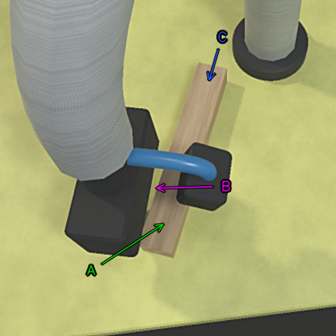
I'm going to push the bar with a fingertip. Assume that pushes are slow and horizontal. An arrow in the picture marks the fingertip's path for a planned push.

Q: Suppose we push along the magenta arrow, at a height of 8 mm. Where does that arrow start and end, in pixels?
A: From (212, 186) to (156, 188)

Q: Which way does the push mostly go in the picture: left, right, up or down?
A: left

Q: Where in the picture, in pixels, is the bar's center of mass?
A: (186, 155)

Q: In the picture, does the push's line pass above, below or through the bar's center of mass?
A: Below it

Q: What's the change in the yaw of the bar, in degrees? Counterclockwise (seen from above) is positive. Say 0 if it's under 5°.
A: -24
